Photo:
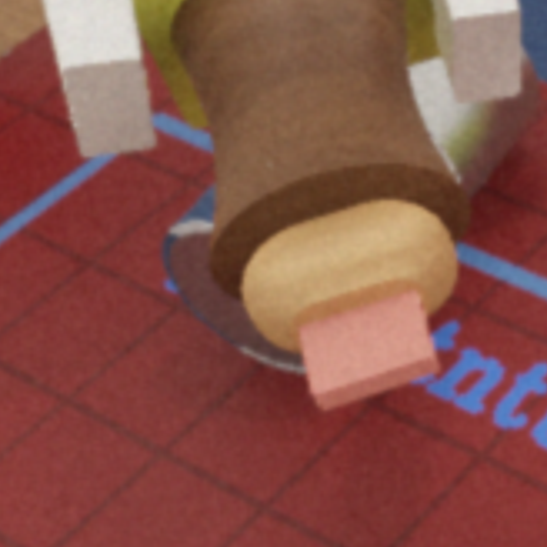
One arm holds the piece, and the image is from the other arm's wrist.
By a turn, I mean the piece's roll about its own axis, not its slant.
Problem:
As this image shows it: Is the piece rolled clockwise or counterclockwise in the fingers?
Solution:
Counterclockwise
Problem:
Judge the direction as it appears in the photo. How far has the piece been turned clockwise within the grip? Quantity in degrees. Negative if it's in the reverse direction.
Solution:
-12
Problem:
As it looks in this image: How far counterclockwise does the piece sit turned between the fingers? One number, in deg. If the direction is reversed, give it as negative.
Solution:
12
